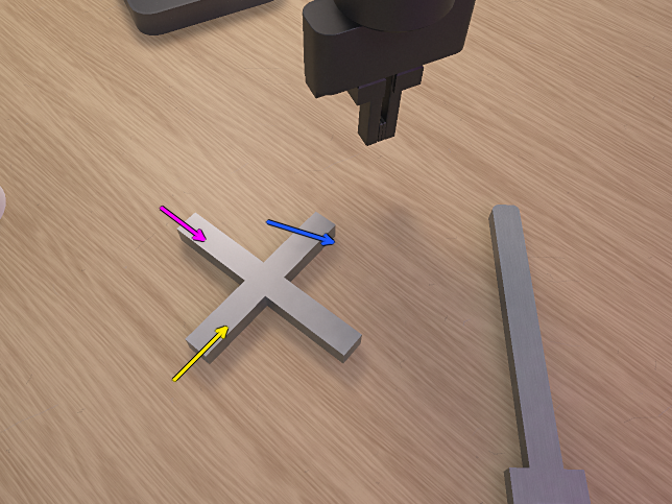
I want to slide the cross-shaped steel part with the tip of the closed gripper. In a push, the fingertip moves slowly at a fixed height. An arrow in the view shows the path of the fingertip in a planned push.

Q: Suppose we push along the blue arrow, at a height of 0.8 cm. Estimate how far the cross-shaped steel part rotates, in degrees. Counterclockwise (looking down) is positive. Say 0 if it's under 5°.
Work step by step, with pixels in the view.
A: The push goes from [268, 221] to [332, 241].
In the view, it goes mostly right.
The center of mass is at [265, 284].
The push's line passes above the center of mass.
Pushing right, above the center of mass, turns it clockwise.
Answer: -22
